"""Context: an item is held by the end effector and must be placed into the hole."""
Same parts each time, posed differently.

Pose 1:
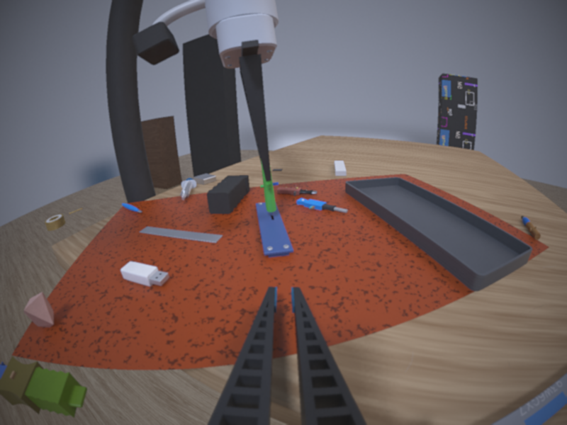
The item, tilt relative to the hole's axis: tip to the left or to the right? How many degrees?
Right, 3 deg

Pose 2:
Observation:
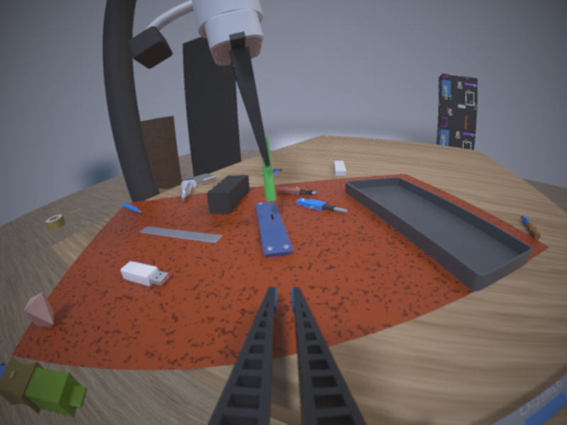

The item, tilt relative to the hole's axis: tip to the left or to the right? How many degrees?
Right, 3 deg

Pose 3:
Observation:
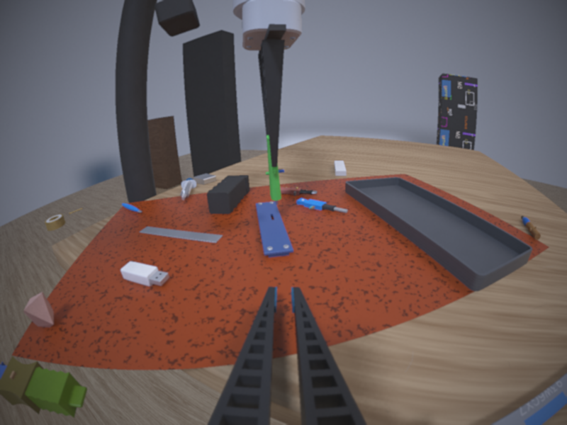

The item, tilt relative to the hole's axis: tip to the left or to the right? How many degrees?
Right, 2 deg
